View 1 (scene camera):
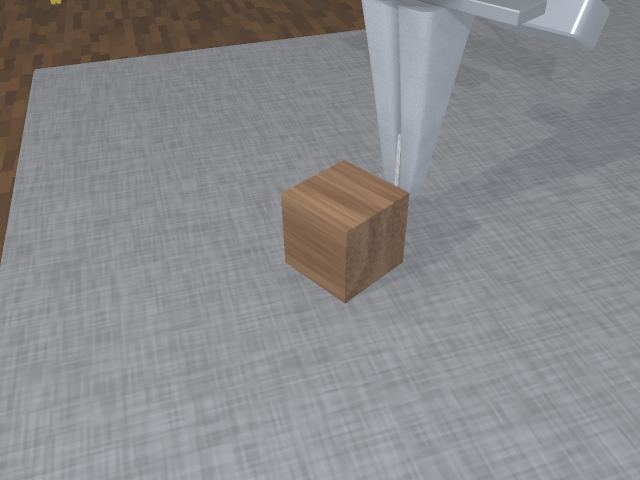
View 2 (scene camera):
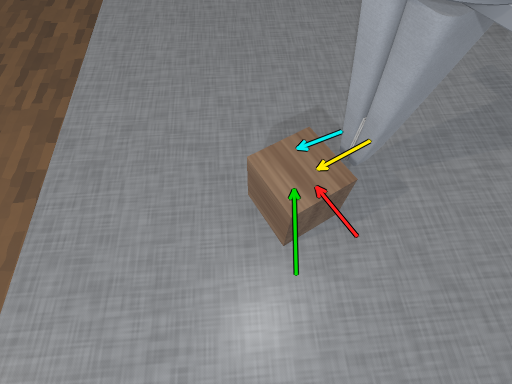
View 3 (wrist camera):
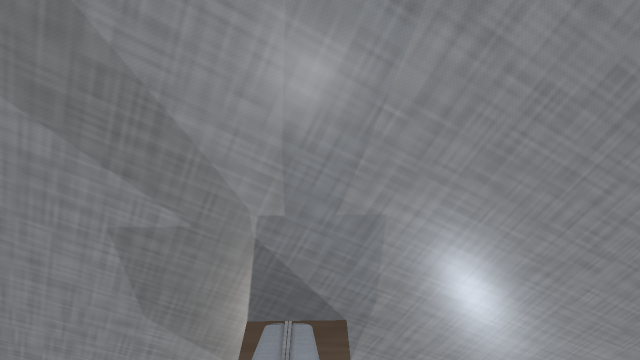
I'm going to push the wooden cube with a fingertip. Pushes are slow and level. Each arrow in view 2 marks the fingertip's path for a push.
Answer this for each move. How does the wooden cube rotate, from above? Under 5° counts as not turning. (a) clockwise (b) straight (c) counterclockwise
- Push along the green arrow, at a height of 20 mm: a
